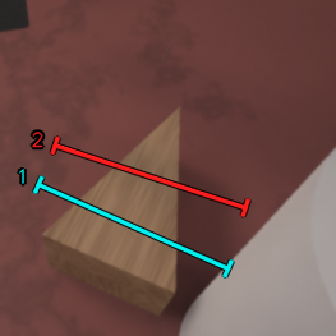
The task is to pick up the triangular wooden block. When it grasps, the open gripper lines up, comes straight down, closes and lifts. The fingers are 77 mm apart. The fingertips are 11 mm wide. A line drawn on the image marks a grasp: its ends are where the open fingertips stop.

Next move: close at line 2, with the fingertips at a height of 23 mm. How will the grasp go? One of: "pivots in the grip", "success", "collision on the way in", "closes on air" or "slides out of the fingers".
success
